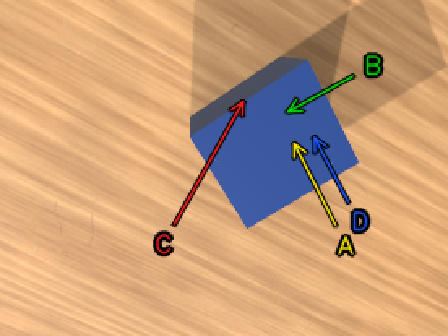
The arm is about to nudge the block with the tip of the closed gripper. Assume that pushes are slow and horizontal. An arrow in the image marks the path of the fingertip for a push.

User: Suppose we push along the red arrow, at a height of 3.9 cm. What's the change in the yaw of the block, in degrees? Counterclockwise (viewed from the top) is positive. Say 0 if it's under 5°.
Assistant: -33
